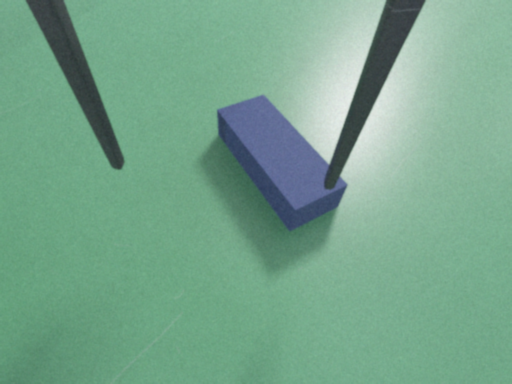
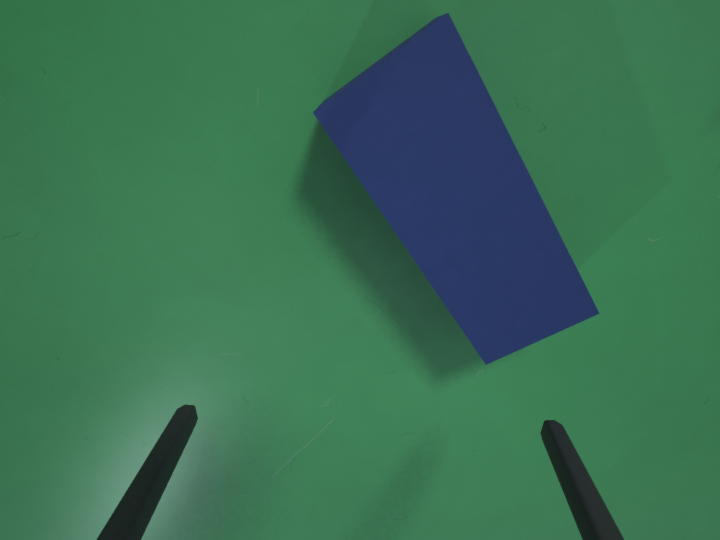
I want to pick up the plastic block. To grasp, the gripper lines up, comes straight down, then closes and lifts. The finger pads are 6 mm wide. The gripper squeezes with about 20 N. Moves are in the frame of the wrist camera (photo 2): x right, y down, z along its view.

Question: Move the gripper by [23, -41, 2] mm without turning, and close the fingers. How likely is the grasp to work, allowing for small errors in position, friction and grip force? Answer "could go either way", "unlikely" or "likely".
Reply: could go either way

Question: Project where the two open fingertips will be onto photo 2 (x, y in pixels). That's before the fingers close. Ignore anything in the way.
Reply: [291, 250] and [633, 260]

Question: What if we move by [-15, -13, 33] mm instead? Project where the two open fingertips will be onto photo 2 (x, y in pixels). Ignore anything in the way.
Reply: [189, 339] and [452, 349]

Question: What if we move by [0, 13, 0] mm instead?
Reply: [196, 463] and [542, 479]

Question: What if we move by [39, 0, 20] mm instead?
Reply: [355, 389] and [647, 401]

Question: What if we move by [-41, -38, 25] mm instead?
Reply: [93, 262] and [370, 271]

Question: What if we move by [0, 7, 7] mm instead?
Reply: [206, 429] and [530, 443]

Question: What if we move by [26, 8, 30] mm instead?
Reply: [313, 406] and [584, 417]

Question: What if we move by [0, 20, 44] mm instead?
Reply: [244, 427] and [488, 438]

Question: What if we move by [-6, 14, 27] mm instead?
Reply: [211, 428] and [485, 440]
